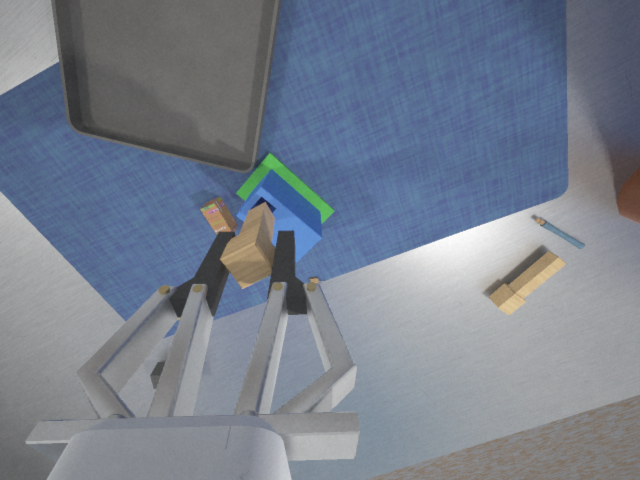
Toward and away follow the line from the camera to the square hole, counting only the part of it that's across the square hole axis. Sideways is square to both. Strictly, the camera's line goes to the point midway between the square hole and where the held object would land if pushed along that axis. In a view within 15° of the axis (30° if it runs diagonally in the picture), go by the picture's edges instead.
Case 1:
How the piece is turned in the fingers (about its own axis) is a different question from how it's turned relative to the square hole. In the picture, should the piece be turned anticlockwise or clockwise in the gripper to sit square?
clockwise
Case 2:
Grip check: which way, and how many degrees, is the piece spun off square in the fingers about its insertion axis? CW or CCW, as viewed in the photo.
CCW 25°
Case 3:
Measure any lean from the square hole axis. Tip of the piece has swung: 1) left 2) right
1
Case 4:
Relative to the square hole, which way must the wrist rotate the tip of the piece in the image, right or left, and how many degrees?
Right, 3 degrees
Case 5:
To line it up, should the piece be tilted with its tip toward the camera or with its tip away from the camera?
Tilt it 5° with its tip toward the camera.
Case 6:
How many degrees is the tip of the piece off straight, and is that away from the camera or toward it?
5°, away from the camera
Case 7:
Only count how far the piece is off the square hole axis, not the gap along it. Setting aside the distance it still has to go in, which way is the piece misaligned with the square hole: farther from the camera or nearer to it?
Farther
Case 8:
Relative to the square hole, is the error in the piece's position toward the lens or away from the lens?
Away from the lens
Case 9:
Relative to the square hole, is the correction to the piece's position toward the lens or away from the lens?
Toward the lens
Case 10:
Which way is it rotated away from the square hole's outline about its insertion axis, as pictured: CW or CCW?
CW
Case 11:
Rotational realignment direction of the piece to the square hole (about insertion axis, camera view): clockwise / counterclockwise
counterclockwise
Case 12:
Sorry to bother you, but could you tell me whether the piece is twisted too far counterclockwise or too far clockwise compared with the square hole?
Clockwise
